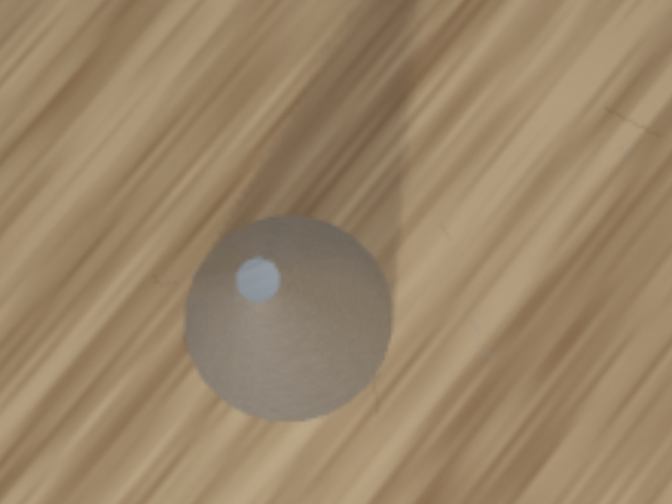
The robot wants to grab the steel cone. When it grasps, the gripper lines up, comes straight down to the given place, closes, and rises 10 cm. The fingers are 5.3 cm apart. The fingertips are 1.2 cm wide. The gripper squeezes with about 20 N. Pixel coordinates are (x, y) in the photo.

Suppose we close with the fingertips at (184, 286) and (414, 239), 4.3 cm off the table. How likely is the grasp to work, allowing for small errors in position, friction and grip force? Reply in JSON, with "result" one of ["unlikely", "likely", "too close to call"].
{"result": "too close to call"}
